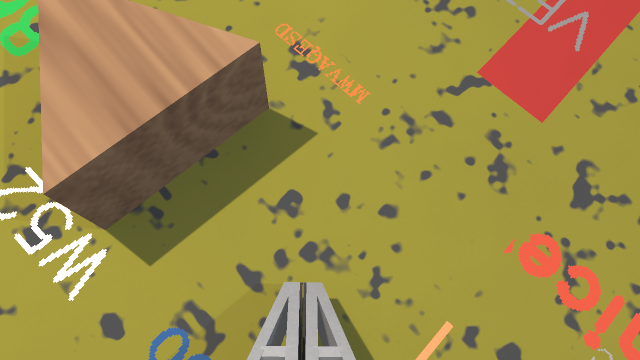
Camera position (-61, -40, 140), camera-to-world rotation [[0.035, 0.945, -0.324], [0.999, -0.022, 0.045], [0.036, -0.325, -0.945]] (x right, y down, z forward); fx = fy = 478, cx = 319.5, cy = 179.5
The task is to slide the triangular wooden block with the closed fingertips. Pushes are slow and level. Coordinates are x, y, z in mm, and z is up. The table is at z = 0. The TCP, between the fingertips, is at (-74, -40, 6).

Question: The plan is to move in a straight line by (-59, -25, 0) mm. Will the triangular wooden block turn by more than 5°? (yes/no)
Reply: yes

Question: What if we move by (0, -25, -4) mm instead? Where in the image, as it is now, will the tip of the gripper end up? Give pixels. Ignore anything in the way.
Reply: (212, 299)

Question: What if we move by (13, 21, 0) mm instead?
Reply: (382, 342)
